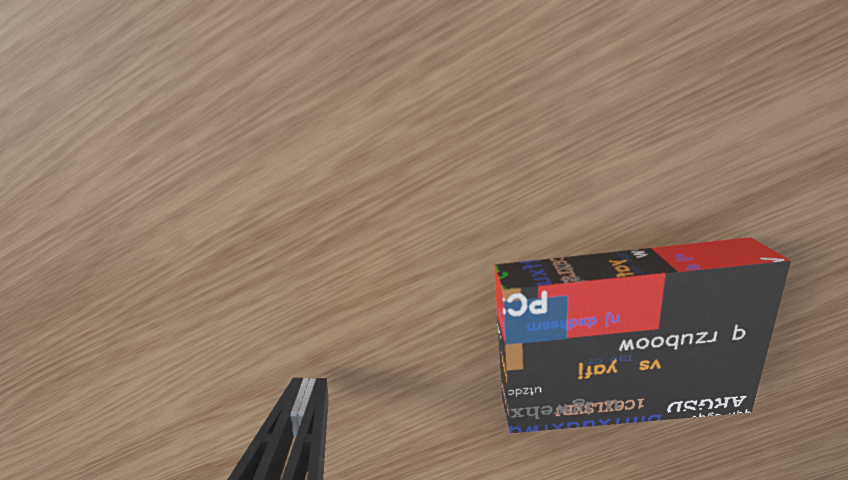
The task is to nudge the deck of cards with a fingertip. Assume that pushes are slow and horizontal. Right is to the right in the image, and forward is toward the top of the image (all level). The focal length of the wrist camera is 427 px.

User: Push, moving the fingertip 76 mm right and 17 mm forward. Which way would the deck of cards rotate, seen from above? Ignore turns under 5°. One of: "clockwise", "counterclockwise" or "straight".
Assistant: straight
